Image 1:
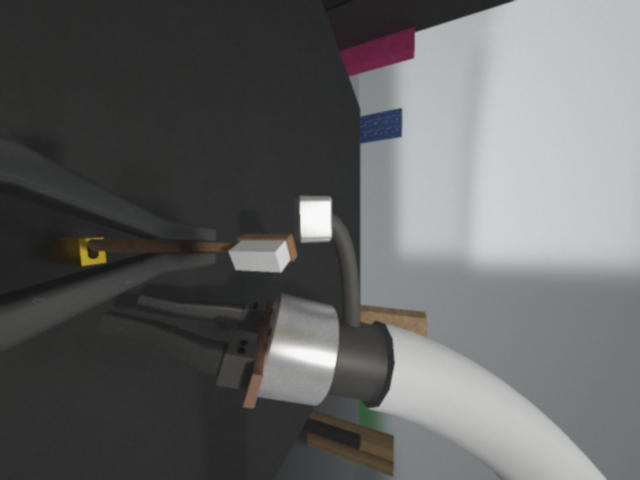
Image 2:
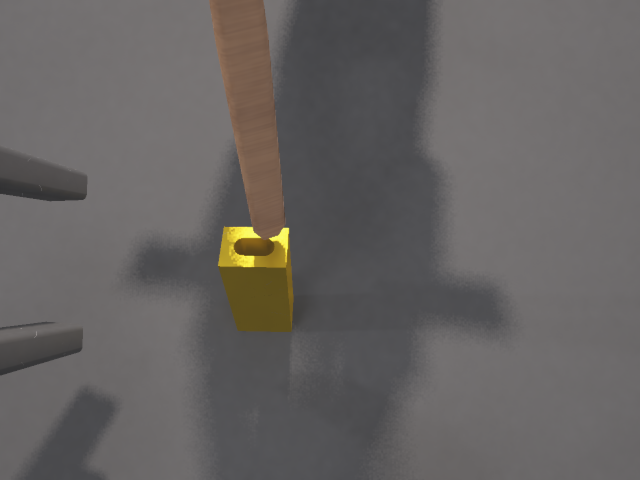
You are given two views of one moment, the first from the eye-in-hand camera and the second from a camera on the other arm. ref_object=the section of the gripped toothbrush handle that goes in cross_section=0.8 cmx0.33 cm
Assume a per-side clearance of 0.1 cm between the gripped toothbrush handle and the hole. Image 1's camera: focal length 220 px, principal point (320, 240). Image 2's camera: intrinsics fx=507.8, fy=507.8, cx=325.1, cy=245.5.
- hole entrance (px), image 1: (93, 251)
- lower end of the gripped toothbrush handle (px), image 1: (89, 245)
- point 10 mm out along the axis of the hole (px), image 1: (102, 251)
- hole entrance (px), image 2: (254, 246)
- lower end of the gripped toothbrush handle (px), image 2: (270, 234)
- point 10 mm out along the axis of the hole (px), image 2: (250, 222)
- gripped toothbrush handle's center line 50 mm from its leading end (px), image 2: (246, 70)
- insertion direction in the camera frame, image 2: [-0.02, 0.55, 0.84]
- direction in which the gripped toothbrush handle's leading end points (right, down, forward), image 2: [-0.02, 0.50, 0.86]
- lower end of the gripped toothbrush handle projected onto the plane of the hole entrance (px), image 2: (271, 240)
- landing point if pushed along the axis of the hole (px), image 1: (87, 245)

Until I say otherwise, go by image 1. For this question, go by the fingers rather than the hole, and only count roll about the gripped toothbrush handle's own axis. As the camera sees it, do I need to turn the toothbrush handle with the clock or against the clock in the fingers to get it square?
with

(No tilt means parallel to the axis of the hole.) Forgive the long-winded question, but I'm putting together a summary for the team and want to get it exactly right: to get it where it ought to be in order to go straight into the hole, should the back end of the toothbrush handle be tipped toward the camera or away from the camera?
Toward

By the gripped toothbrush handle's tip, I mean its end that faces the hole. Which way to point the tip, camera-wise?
Away from the camera.

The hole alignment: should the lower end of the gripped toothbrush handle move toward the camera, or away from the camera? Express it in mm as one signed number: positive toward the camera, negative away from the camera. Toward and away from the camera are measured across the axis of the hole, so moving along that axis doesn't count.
-2.7

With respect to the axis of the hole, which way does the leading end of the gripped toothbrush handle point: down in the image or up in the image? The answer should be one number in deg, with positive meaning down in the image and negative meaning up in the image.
0

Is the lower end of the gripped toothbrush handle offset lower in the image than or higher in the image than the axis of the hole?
higher

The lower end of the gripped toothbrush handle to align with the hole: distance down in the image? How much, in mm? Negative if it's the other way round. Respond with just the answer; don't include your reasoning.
+3.6

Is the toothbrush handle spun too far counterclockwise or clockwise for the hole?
Counterclockwise
